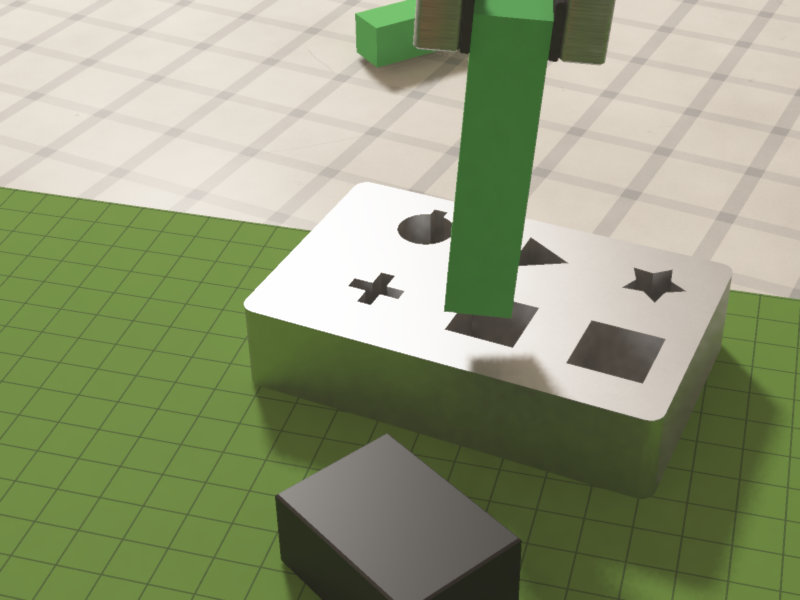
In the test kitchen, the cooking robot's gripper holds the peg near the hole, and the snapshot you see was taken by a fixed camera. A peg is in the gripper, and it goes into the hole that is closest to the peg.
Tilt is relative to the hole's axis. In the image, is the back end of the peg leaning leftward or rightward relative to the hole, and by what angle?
Rightward, 4°

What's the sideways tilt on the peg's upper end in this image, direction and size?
Right, 4°

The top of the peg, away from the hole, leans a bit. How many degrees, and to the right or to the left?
4° to the right

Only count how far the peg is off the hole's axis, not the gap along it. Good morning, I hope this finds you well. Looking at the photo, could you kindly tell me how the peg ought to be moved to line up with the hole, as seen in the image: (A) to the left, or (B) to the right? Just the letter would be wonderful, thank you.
B

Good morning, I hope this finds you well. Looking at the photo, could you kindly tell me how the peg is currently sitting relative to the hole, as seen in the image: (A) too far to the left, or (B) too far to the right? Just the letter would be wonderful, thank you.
A

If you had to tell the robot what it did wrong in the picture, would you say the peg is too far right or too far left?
I'd say it's too far left.

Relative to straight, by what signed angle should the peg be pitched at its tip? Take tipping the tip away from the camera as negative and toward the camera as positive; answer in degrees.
+3°

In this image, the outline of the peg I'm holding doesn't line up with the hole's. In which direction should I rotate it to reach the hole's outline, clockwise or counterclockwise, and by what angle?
Clockwise, 21°.

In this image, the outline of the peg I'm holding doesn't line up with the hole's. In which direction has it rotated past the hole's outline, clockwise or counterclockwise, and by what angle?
Counterclockwise, 21°.

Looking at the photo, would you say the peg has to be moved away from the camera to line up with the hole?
Yes

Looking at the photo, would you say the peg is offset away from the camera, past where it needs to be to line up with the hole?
No
